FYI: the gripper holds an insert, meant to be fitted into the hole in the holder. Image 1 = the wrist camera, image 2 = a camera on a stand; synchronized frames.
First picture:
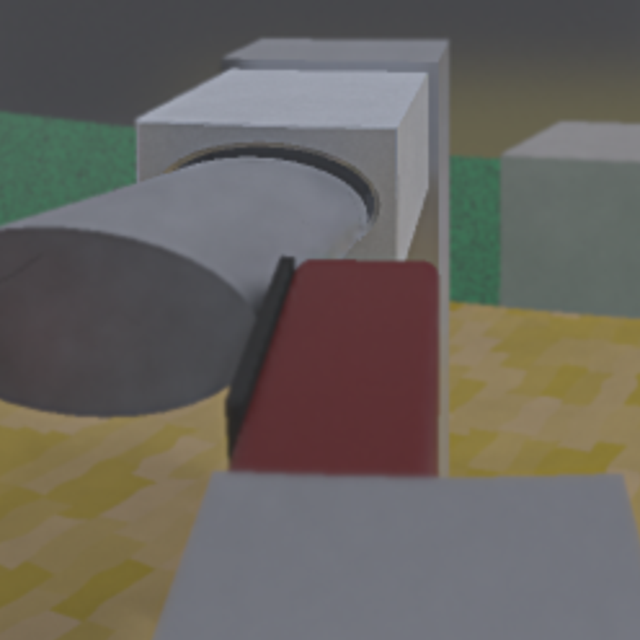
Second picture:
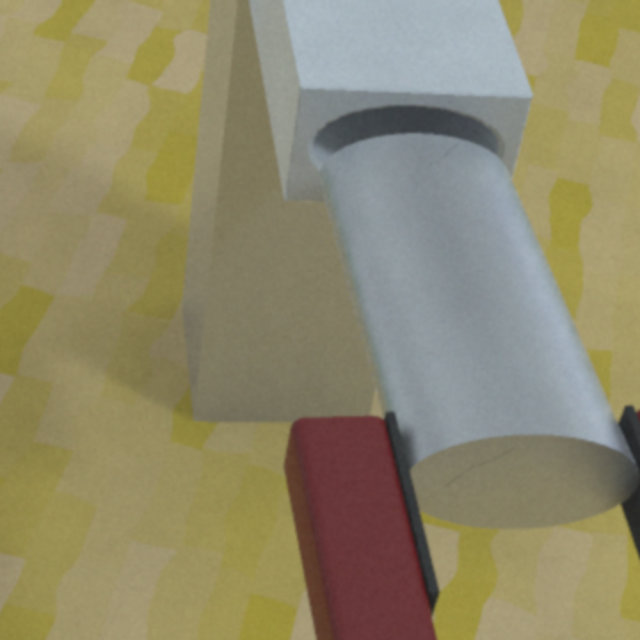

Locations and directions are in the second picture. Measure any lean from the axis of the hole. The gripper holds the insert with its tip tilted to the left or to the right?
The tip is tilted to the left.
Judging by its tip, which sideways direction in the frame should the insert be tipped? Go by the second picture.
Right
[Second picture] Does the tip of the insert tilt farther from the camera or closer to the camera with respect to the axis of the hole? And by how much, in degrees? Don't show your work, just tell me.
6 degrees farther
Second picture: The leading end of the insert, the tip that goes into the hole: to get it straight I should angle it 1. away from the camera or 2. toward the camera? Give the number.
2
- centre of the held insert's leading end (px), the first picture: (254, 213)
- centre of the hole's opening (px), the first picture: (265, 201)
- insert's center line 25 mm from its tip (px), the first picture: (219, 234)
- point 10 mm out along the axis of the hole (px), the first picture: (253, 215)
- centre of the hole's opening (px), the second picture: (407, 149)
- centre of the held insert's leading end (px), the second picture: (414, 176)
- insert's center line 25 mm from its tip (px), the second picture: (440, 250)
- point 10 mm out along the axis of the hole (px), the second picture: (415, 181)
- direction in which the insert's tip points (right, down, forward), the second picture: [-0.14, -0.61, 0.78]
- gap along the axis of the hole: 8.5 mm
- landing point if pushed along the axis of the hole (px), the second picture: (407, 149)
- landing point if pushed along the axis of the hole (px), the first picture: (265, 201)
